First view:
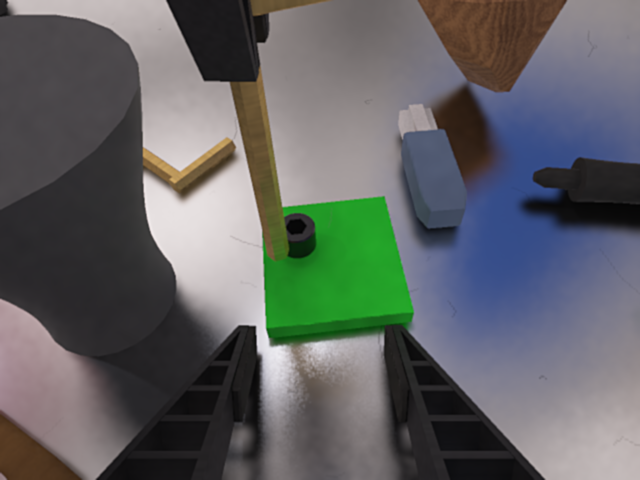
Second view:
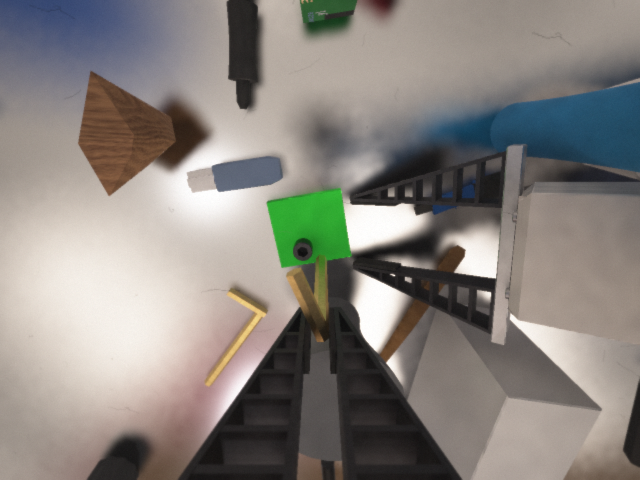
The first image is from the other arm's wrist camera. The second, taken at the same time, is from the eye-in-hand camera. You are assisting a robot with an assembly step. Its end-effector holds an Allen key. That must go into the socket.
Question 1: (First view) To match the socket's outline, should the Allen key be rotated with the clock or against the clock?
with
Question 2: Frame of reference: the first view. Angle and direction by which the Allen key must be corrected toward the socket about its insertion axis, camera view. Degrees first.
12° clockwise
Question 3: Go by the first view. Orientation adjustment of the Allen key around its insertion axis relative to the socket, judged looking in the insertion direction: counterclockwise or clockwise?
clockwise
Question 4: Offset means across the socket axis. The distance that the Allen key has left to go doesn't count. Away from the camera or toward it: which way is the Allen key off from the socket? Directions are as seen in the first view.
toward
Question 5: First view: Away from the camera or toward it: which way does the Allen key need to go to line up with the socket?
away
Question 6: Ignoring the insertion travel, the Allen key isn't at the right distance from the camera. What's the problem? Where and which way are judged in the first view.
It's too close to the camera.
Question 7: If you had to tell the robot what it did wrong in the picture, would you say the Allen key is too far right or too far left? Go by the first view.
I'd say it's too far left.
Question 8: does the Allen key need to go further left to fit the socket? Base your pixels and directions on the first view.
no
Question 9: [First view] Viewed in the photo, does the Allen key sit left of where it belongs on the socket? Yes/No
Yes
